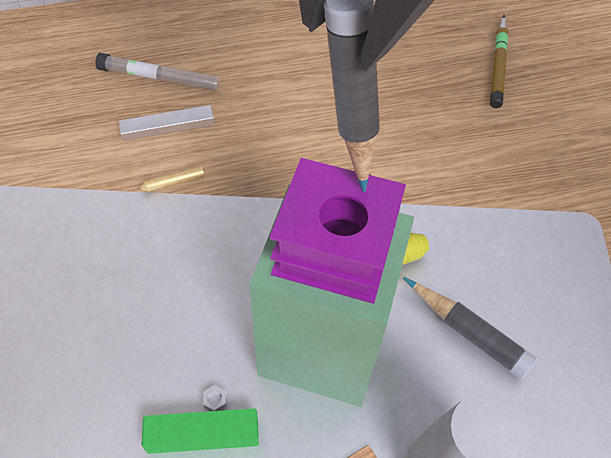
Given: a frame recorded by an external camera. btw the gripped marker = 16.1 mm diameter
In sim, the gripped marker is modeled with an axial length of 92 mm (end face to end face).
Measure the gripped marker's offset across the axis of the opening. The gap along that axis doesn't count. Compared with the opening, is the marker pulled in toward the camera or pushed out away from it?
Pushed out
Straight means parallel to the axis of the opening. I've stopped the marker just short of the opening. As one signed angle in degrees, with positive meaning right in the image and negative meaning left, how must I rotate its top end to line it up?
10°
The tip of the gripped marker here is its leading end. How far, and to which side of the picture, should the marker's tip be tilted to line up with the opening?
10° to the left
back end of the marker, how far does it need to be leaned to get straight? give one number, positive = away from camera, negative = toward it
-5°
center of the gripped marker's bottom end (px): (364, 190)
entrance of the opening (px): (343, 215)
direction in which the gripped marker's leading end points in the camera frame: [0.12, 0.63, 0.77]
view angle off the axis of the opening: 35°
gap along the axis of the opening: 0.0 cm
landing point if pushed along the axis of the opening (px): (363, 191)
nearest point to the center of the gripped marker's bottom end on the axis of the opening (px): (343, 214)
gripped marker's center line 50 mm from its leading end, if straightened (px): (377, 109)
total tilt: 11°
